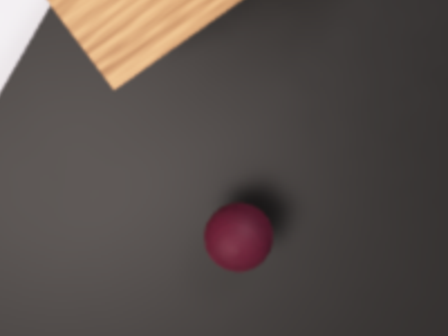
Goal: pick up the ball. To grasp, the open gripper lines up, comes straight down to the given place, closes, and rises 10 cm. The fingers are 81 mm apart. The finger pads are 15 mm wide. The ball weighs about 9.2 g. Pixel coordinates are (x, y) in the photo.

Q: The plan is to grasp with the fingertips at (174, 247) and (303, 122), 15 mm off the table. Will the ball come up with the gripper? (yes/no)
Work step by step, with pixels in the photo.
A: Way in: clear.
The fingers overlap it by 13 mm from their tips.
They only catch its edge, so the first finger pushes it aside.
Answer: no
